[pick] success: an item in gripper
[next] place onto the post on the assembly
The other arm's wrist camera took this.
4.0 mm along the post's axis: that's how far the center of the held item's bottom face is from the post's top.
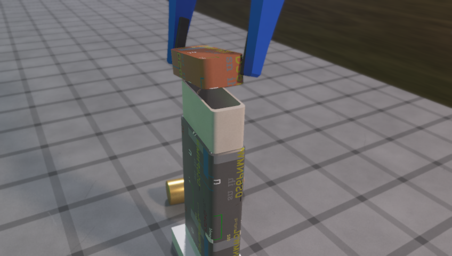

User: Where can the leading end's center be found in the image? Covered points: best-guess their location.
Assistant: (205, 78)
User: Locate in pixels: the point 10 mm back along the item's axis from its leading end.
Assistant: (204, 57)
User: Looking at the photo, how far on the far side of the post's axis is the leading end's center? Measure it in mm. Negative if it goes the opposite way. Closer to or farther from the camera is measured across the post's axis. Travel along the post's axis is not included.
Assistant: +7
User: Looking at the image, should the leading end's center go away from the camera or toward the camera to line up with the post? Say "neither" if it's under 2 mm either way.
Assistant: Toward
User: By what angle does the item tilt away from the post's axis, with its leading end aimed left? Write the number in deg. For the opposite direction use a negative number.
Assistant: -4
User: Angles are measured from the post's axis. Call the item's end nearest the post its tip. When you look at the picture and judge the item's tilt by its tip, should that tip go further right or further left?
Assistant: The tip should go further left.
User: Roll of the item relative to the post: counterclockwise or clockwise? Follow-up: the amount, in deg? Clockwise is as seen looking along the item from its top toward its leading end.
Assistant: 1° counterclockwise
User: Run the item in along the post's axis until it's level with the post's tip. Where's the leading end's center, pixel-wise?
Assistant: (205, 86)
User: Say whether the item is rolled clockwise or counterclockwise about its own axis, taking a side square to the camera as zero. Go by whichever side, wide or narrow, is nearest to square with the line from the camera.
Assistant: Counterclockwise
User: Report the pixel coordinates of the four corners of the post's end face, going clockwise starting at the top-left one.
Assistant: (180, 78), (209, 74), (246, 106), (213, 112)
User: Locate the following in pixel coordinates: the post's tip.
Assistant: (210, 91)
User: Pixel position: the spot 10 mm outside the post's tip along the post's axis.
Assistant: (210, 71)
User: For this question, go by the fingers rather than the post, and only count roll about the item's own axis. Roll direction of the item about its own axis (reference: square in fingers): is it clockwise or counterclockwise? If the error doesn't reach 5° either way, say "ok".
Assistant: Clockwise
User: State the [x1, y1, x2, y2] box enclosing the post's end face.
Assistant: [180, 74, 246, 112]
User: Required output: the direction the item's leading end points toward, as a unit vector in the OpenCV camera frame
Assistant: [0.05, 0.94, 0.33]
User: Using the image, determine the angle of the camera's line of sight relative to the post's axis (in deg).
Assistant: 68
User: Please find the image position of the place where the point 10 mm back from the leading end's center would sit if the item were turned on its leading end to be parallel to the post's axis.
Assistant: (205, 58)
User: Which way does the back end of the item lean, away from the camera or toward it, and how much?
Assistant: Away from the camera, 9 degrees.
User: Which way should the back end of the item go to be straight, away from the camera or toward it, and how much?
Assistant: Toward the camera, 9 degrees.
